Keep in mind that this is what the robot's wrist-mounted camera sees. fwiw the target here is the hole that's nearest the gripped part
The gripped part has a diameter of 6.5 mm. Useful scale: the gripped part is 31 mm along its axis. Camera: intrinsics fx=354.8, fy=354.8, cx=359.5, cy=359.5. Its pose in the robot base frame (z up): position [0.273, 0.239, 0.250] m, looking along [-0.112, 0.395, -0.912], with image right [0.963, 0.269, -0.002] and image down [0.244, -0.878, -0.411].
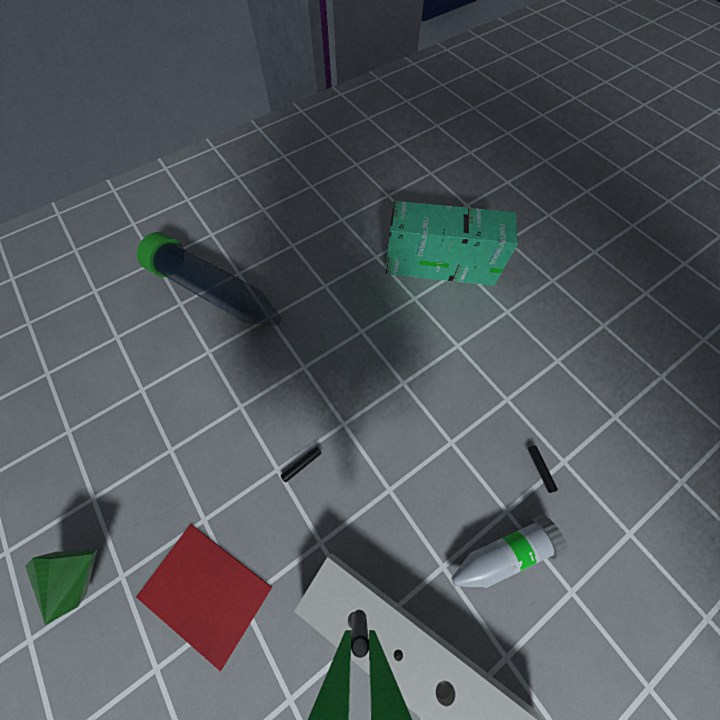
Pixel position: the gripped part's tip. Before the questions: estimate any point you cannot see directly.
(359, 618)
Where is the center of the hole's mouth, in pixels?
(354, 619)
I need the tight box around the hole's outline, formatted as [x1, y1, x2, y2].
[347, 611, 360, 627]
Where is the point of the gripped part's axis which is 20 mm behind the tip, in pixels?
(359, 635)
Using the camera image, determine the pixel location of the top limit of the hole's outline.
(354, 611)
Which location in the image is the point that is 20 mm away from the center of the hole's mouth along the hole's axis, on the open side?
(353, 630)
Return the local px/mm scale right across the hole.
1.9
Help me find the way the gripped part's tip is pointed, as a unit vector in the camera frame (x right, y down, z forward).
[-0.01, 0.35, 0.94]
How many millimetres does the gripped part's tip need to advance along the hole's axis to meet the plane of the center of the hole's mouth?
Can't tell exactly when looking along the axis: probably 34 to 58 mm. A look from the side would help.
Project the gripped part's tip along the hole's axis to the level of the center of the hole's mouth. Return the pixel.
(359, 599)
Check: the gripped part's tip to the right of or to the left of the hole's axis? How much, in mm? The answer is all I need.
right, 2.6 mm
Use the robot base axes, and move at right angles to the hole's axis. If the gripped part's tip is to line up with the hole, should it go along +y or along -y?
-y
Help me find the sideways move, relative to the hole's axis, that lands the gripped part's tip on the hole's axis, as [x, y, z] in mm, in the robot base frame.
[-0.2, -9.0, 0.0]
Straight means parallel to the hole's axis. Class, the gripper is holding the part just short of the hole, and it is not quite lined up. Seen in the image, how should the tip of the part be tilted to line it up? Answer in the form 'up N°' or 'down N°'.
down 3.8°
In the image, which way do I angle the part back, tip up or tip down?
Tip down
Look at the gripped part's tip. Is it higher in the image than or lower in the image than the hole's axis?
higher
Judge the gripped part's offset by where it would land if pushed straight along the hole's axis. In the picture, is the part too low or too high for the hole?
It's too high in the picture.
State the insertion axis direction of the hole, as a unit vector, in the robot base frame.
[0.00, 0.00, -1.00]
